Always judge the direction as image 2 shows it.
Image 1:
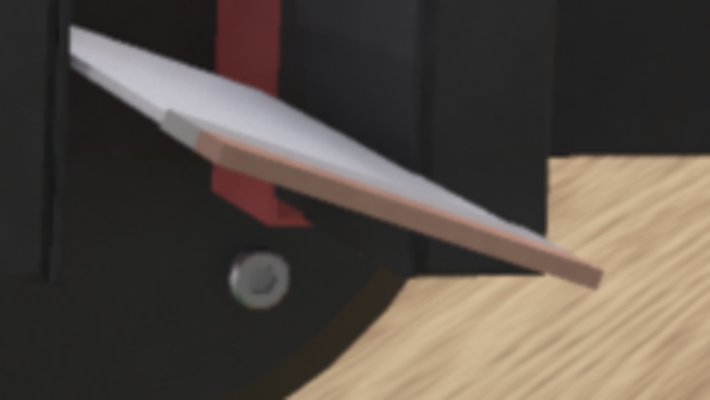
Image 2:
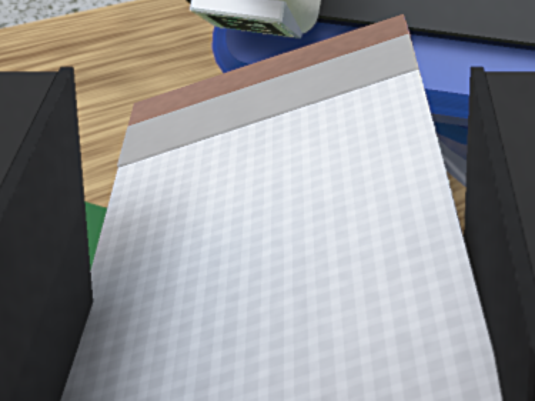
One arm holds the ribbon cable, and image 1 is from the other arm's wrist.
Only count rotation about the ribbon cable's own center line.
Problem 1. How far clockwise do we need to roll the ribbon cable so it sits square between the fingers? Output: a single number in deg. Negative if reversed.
18
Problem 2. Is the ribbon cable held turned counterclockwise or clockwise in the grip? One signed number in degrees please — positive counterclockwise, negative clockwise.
18
